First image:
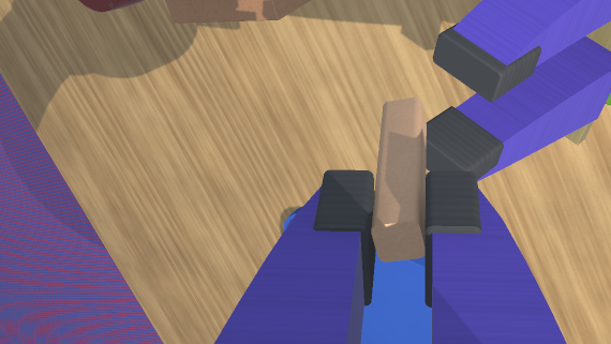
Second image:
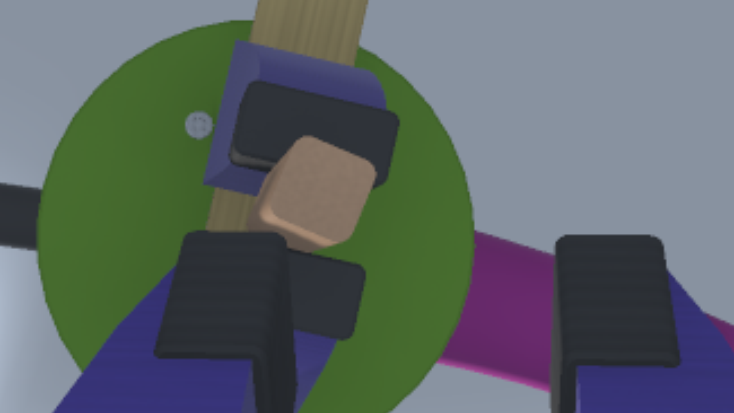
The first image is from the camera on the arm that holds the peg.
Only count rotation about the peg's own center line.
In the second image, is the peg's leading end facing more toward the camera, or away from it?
Toward
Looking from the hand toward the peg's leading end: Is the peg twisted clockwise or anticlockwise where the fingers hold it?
Anticlockwise
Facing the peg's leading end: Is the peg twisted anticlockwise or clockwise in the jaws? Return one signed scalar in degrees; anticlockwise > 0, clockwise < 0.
-10
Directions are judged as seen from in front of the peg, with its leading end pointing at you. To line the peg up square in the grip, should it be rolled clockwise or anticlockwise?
Anticlockwise
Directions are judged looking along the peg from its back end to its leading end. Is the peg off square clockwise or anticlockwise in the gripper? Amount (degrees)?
10 deg anticlockwise
